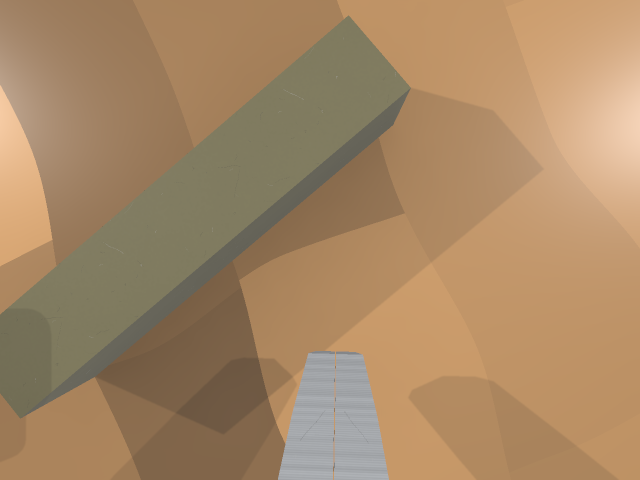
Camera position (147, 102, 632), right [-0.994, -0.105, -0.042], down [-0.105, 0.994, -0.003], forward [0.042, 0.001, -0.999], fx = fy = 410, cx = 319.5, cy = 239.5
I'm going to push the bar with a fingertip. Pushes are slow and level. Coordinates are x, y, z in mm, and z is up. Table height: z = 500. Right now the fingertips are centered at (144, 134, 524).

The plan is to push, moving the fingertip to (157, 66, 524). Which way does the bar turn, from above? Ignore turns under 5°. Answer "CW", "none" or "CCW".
CCW
